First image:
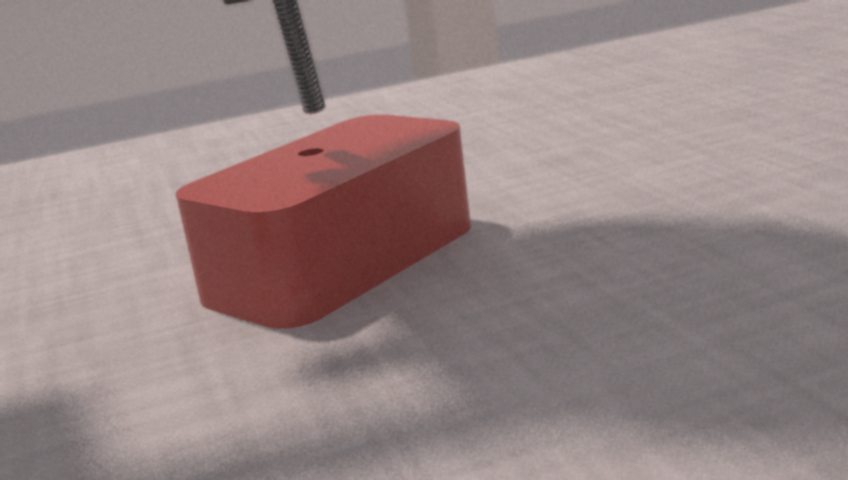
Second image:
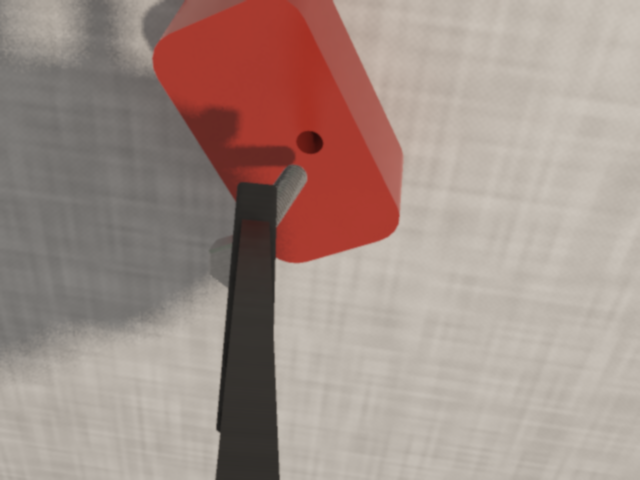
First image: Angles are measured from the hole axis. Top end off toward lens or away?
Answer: toward

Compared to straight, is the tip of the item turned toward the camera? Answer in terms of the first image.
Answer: No

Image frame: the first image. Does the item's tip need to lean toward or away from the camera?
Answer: It needs to lean toward the camera.

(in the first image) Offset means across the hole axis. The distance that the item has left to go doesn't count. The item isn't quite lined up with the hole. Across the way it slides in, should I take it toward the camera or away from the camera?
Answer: away

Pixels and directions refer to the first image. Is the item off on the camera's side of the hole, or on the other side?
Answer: the camera's side

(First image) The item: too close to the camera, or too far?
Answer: Too close

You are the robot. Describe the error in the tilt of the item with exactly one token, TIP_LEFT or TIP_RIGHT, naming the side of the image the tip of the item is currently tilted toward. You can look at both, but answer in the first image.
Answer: TIP_RIGHT

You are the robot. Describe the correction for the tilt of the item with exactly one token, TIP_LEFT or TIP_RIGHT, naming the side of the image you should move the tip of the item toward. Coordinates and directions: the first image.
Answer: TIP_LEFT

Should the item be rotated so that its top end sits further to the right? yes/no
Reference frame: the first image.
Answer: yes

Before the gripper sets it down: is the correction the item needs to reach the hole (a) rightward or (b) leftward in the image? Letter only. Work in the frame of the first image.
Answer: b
